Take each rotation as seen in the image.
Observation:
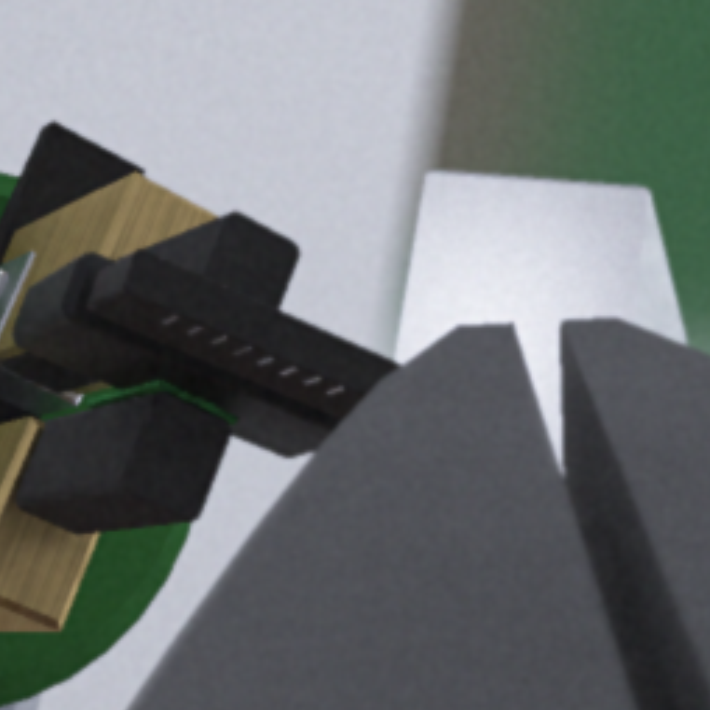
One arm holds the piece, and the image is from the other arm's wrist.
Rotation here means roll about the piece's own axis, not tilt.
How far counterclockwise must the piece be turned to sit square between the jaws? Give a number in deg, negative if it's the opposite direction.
-3
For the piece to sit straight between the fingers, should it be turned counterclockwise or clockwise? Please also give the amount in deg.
clockwise, 3°
